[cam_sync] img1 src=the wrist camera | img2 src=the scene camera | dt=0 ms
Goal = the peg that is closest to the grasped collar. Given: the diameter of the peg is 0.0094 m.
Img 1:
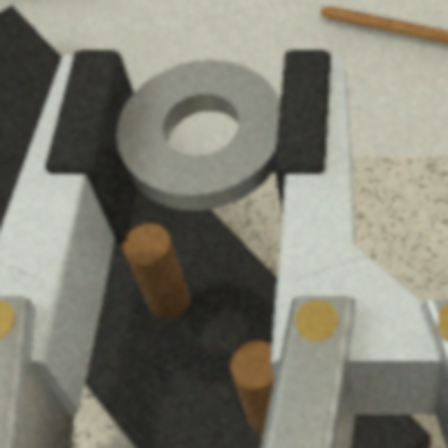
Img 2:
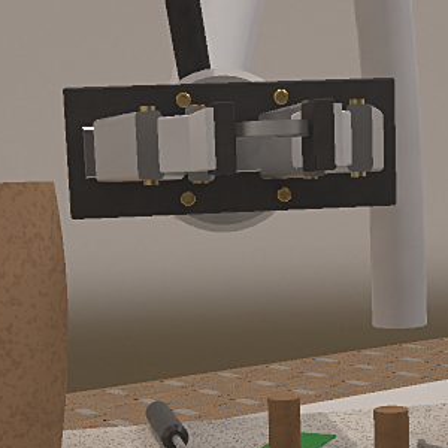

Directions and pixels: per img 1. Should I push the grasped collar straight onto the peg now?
No. Shift the grasped collar 1.7 mm left. Then guide it straight on.
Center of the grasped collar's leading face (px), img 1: (205, 141)
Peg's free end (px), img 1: (255, 364)
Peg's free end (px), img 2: (283, 397)
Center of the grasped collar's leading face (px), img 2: (270, 137)
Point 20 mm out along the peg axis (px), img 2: (281, 328)
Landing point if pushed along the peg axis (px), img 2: (278, 398)
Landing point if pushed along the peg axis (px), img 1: (264, 360)
